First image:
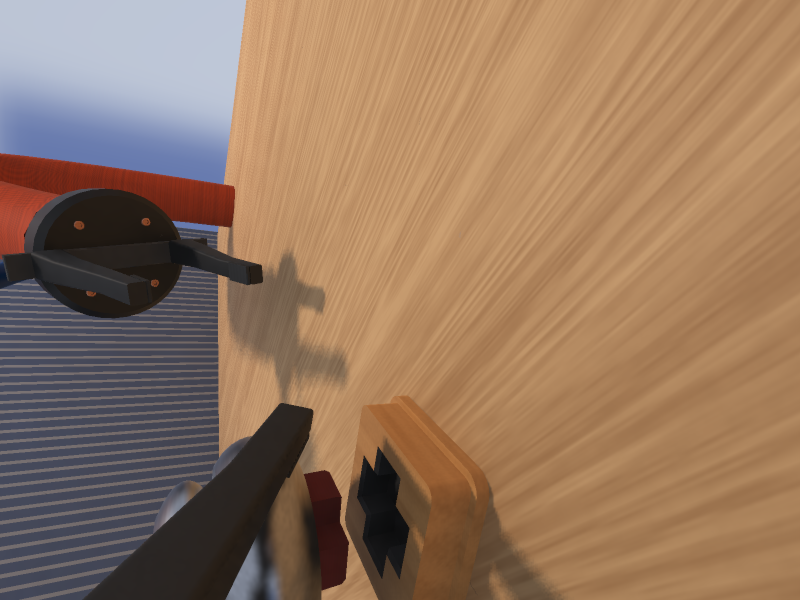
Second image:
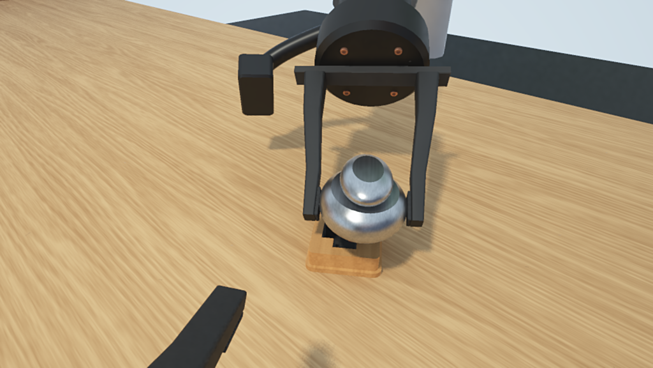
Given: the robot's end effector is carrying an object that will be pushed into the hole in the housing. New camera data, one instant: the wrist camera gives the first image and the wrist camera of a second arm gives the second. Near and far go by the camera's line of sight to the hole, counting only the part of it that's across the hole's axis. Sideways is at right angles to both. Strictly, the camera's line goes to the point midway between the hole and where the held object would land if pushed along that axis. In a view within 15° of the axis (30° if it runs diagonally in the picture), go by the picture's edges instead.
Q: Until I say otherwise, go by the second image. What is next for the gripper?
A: Tilt the object's tail end 3 degrees left, pivoting on its tip. Move the object 7.4 mm left and 6.9 mm away from the camera. Then slide it straight in.
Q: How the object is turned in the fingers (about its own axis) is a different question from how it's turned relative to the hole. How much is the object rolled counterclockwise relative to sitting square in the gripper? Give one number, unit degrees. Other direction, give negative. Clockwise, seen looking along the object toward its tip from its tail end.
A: 1
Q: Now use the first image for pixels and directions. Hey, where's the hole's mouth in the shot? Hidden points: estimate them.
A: (379, 511)
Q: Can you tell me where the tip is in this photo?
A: (332, 525)
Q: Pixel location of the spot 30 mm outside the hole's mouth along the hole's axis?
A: (258, 534)
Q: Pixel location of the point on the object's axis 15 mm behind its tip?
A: (273, 539)
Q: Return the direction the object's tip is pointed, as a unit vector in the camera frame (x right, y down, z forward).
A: [0.90, 0.00, 0.45]
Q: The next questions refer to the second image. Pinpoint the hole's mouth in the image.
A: (346, 231)
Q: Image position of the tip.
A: (359, 228)
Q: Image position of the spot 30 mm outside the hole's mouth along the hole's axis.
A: (348, 191)
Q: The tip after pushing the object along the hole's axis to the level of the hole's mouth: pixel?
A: (358, 240)
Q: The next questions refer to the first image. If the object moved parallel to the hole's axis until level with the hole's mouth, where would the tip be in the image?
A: (366, 518)
